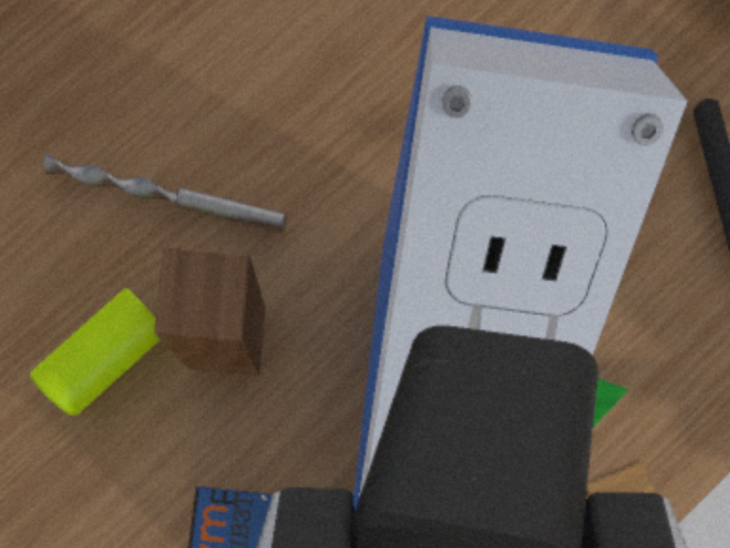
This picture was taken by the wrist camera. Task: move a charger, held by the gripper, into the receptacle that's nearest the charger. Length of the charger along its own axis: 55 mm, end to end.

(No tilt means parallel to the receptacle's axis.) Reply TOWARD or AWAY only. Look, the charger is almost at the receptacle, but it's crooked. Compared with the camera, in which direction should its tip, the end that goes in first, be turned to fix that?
AWAY
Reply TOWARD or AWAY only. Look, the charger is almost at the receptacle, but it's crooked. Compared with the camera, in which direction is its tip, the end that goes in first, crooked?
TOWARD
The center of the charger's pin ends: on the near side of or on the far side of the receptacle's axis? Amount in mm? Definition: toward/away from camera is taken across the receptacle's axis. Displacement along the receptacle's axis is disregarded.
Near side, 6.4 mm
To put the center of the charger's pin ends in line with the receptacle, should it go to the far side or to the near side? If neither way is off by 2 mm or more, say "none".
Far side
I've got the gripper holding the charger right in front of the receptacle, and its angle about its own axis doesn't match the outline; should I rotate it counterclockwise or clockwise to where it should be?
Rotate it 8° clockwise.
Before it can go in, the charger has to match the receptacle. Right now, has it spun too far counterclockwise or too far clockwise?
counterclockwise
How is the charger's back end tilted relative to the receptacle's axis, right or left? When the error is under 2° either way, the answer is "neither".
Left
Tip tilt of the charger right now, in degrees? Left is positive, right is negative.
-14°
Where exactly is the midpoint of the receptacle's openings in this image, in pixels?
[523, 259]
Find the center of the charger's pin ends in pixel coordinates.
[514, 322]
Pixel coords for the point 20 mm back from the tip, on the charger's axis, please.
[496, 403]
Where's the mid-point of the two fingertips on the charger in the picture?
[465, 524]
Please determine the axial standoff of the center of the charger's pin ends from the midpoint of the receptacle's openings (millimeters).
33.3 mm
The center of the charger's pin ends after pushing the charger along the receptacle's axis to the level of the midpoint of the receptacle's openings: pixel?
[498, 235]
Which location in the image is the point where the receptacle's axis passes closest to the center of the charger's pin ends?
[543, 348]
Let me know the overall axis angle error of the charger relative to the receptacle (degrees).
14°
